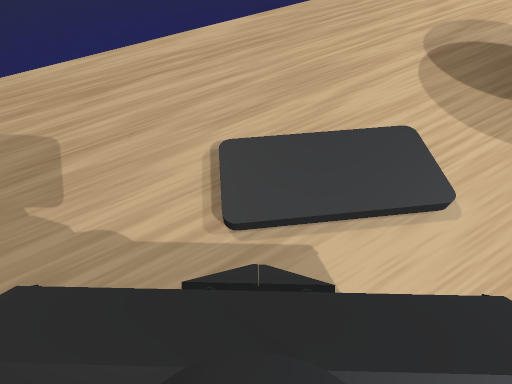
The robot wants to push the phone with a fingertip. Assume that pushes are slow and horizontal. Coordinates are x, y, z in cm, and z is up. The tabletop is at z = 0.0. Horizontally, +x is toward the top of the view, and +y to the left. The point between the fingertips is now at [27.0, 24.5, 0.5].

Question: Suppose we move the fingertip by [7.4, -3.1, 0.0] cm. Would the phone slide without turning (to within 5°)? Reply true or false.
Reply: false

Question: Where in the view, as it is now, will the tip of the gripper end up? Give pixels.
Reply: [303, 164]

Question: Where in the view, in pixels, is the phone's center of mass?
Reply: [328, 172]

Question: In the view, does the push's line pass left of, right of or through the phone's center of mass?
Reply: Left of it
